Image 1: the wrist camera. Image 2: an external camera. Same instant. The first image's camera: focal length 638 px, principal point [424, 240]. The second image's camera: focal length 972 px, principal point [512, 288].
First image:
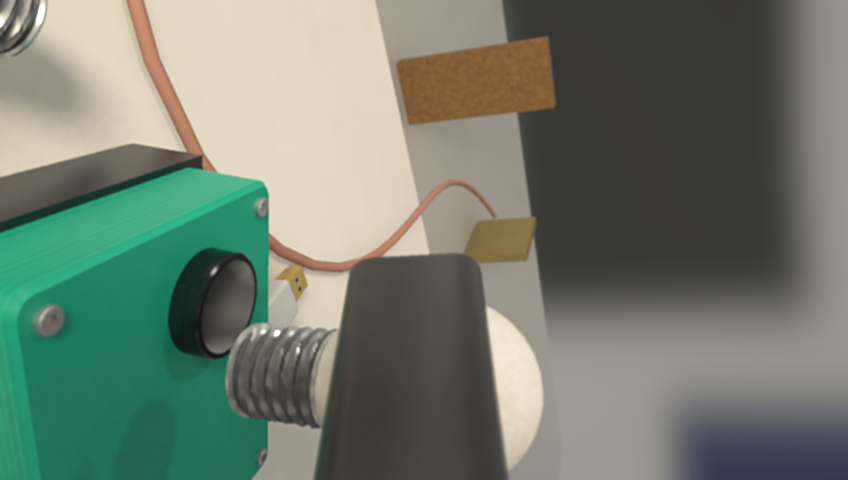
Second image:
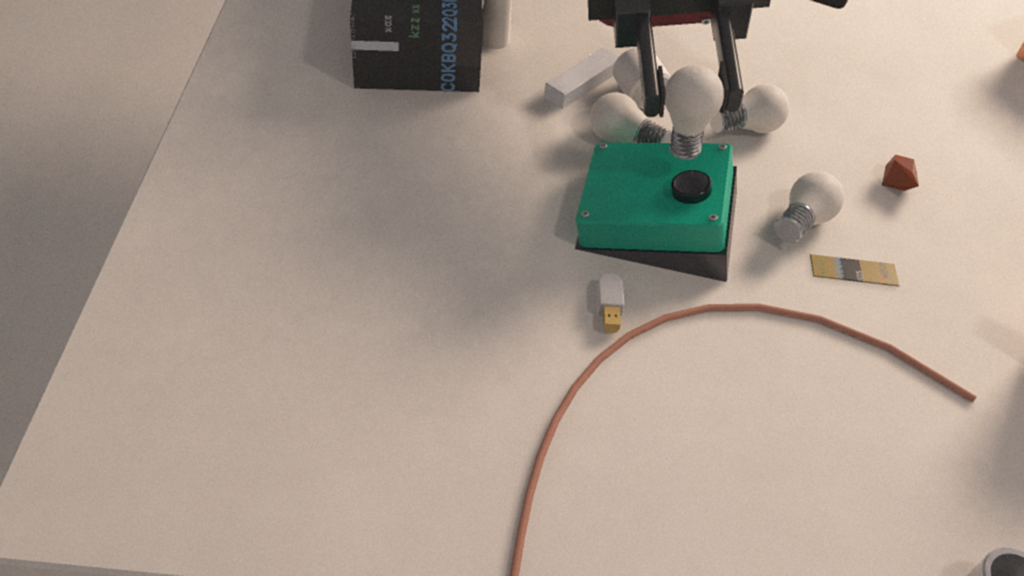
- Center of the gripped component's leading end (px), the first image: [251, 369]
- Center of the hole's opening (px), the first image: [229, 306]
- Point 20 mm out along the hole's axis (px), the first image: [323, 328]
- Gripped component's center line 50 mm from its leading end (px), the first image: [535, 402]
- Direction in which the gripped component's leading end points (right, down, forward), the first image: [-0.95, -0.04, 0.31]
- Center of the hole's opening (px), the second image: [691, 182]
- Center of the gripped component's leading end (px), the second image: [684, 150]
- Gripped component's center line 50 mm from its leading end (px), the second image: [697, 71]
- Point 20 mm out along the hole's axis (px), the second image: [689, 153]
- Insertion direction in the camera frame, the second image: [0.17, 0.68, 0.71]
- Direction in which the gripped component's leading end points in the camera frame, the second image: [0.01, 0.68, 0.73]
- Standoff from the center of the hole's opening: 11.9 mm
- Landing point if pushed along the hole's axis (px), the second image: [685, 167]
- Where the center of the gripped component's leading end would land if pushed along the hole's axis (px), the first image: [192, 354]
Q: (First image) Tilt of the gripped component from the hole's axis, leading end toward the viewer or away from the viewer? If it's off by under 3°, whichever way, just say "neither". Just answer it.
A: Away
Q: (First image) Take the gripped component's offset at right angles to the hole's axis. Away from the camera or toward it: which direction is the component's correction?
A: Away from the camera.
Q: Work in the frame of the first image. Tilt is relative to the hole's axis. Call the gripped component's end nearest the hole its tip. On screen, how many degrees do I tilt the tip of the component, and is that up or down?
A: 6.8°, up
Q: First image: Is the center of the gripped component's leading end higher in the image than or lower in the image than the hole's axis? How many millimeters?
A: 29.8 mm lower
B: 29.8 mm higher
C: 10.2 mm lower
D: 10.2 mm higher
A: C
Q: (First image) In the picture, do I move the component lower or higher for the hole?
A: Move it higher in the picture.
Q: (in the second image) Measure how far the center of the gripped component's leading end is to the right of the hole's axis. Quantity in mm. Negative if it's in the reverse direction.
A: -2.3
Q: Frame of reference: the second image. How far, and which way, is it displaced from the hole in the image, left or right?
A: 2.3 mm left
